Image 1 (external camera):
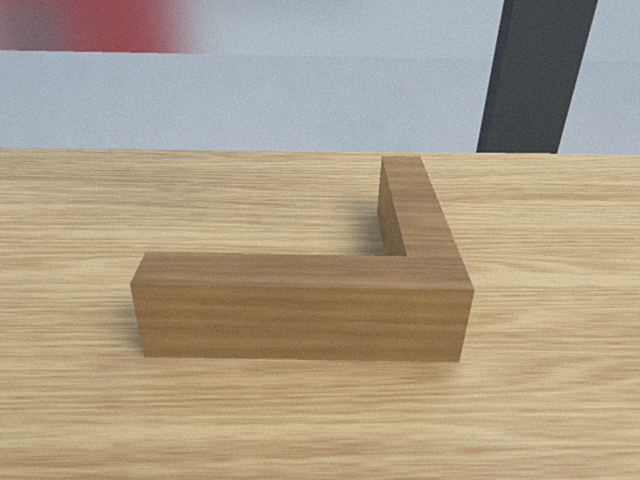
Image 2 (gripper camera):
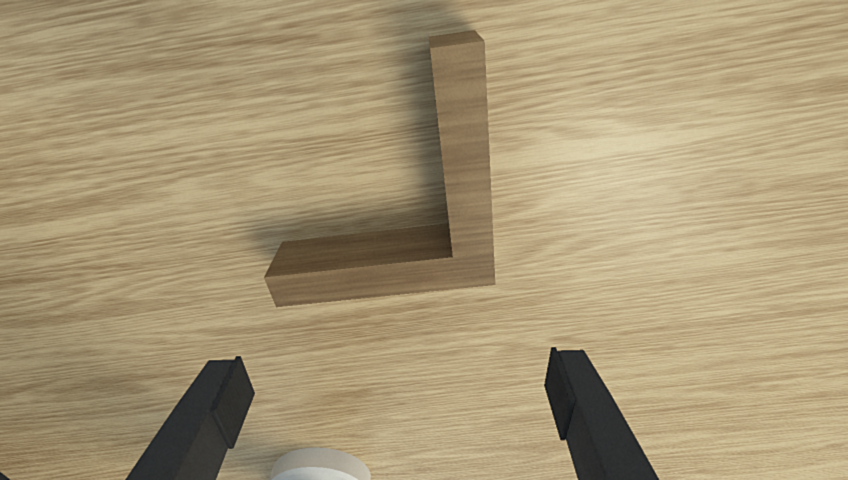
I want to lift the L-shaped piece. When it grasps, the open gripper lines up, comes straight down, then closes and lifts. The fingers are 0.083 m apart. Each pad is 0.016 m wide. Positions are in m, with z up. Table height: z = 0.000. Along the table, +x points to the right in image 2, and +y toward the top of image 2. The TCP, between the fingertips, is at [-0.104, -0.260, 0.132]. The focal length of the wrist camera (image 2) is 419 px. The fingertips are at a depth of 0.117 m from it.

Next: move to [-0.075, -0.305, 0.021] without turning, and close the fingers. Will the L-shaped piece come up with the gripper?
No.

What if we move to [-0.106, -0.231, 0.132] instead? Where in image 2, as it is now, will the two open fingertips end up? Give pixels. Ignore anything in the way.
[211, 293] and [556, 282]

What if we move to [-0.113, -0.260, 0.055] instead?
[288, 231] and [480, 225]

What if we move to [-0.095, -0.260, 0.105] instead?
[303, 309] and [553, 301]

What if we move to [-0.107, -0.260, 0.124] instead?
[247, 353] and [530, 345]

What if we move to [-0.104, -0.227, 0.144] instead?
[193, 315] and [586, 303]
